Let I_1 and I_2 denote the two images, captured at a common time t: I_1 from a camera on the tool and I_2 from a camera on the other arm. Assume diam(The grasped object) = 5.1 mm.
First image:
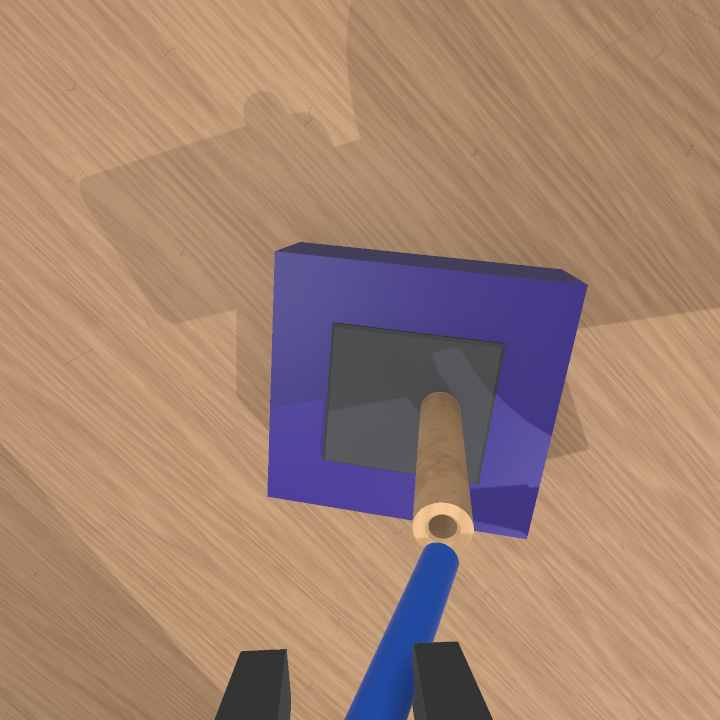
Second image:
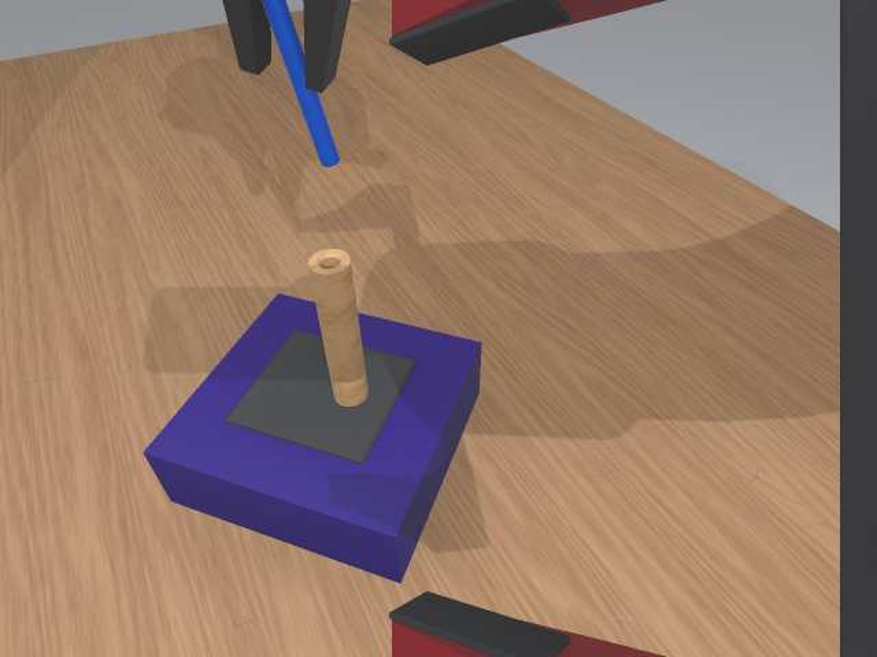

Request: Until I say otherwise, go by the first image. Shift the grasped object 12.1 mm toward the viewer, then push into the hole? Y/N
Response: No. That move goes the wrong way. Tilt the grasped object's rear end 14° to the right and 5° away from the viewer, pivoting on its leading end. Shift the grasped object 12.1 mm away from the viewer. Then guide it straight in.
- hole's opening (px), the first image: (442, 528)
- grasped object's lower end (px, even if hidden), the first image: (441, 556)
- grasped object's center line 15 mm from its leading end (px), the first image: (409, 636)
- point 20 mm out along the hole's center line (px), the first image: (444, 613)
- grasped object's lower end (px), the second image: (331, 163)
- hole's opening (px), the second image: (329, 261)
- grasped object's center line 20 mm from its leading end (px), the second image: (303, 85)
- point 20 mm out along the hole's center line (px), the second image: (318, 196)
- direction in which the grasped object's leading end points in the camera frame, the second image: [0.23, 0.79, 0.57]
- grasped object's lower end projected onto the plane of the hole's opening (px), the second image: (341, 235)
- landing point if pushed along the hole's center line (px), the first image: (439, 471)
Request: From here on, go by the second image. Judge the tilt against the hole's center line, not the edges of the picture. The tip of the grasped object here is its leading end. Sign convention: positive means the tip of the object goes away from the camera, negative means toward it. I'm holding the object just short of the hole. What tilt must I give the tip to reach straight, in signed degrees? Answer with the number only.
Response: 10
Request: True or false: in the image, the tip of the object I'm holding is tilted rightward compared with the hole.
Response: True
